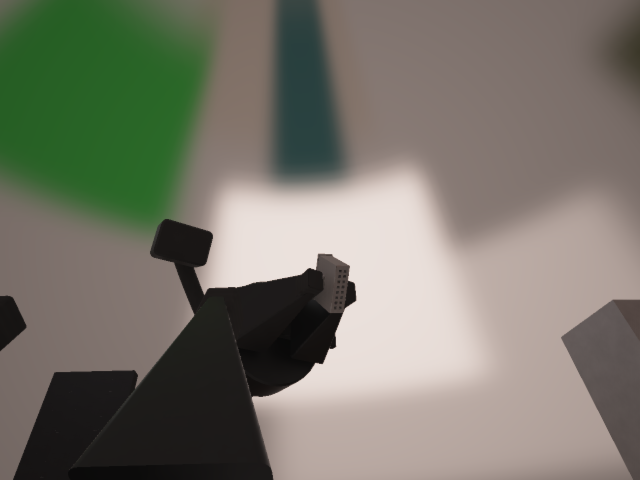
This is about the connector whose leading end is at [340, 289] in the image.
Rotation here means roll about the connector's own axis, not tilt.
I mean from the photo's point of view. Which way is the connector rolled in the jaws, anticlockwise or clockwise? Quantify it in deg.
Anticlockwise, 16°
